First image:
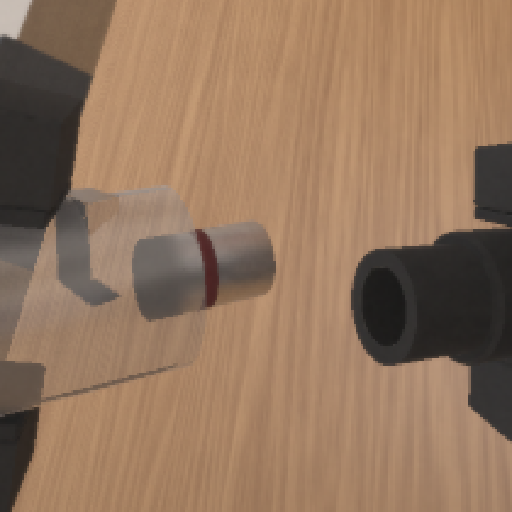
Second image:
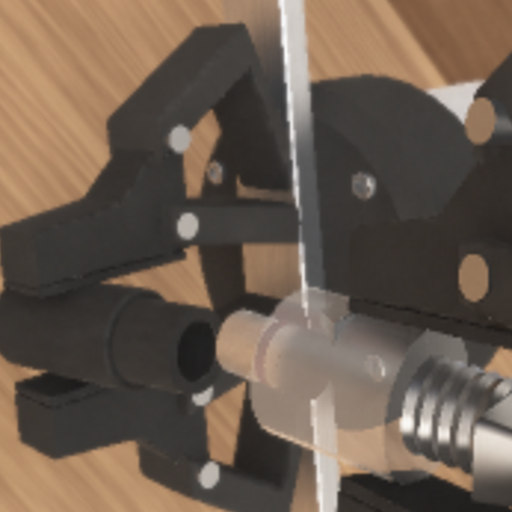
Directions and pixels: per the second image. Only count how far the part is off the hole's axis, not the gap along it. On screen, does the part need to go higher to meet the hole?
No
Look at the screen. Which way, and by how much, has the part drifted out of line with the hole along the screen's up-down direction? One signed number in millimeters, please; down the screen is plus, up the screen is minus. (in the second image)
-2.5 mm
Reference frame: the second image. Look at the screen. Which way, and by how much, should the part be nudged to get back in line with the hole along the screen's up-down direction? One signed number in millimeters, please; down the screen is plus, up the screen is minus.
+2.5 mm
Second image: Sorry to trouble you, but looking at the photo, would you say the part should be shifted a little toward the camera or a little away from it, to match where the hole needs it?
away
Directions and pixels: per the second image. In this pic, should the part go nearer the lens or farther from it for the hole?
Farther
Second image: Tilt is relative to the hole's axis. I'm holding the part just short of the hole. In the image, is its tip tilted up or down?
Up
